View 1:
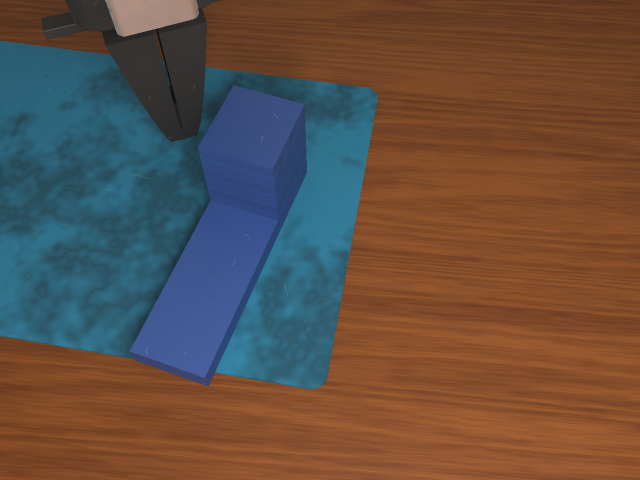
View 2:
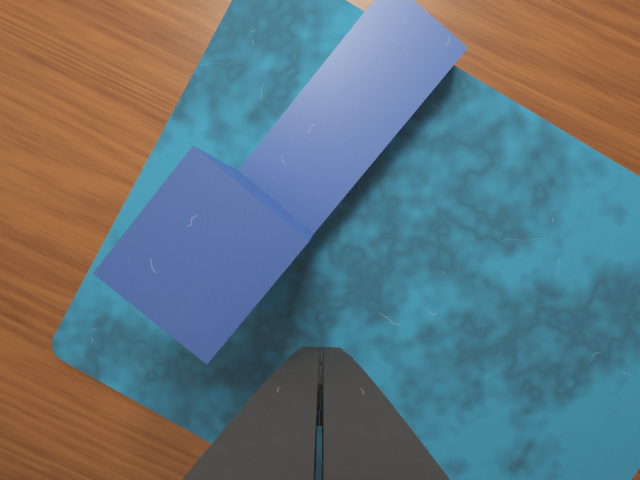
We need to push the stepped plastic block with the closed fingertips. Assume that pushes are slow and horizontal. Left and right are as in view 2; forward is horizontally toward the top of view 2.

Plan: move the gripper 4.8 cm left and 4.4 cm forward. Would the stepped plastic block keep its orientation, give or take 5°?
No.
